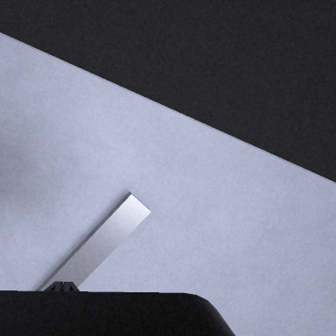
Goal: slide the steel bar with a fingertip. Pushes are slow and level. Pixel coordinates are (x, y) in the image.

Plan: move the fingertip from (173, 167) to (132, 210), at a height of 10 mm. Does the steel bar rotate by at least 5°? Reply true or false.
false
